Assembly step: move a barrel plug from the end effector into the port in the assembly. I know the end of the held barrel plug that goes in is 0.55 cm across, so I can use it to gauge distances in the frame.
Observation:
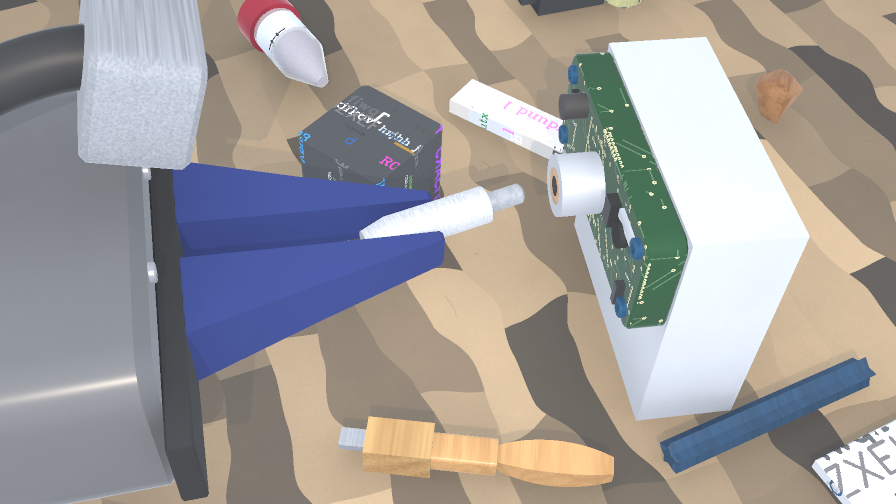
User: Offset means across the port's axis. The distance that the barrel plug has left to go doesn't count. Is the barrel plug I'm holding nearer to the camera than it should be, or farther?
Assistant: It's nearer than it should be.

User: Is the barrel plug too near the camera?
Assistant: Yes

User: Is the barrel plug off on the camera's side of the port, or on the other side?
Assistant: the camera's side

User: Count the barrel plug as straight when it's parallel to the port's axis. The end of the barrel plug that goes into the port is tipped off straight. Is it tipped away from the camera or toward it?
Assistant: away

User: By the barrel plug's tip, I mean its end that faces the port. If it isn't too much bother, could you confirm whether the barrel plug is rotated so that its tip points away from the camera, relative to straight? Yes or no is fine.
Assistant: Yes

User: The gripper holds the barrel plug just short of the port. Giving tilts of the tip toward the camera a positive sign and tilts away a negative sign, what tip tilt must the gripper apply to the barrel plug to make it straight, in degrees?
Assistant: +10°

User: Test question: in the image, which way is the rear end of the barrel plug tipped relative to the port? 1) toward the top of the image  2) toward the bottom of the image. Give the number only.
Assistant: 2

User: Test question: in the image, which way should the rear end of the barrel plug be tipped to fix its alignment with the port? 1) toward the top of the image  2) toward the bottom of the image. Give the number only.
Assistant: 1

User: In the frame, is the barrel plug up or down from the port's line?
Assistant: It's down from the line in the frame.

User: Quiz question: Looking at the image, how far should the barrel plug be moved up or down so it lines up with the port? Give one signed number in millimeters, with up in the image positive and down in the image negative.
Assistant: +1.1 mm
